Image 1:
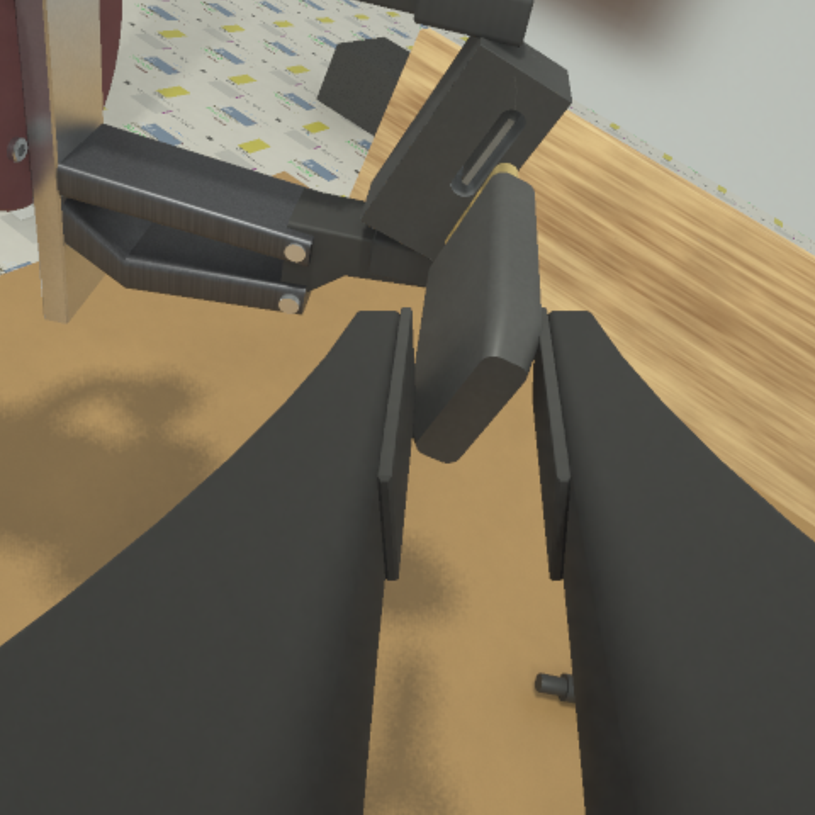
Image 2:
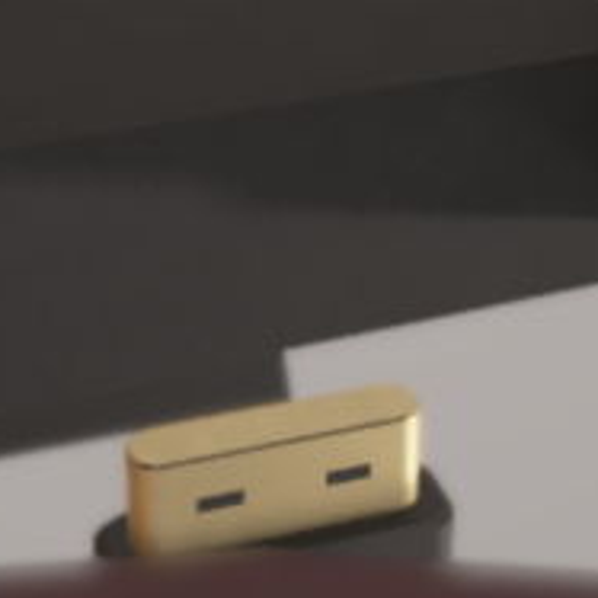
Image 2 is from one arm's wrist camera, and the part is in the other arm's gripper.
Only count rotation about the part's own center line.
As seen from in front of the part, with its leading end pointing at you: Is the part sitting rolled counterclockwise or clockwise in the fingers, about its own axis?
Counterclockwise
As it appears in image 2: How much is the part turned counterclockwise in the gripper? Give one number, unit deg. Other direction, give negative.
30.0
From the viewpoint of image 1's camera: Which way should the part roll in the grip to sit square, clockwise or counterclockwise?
Counterclockwise
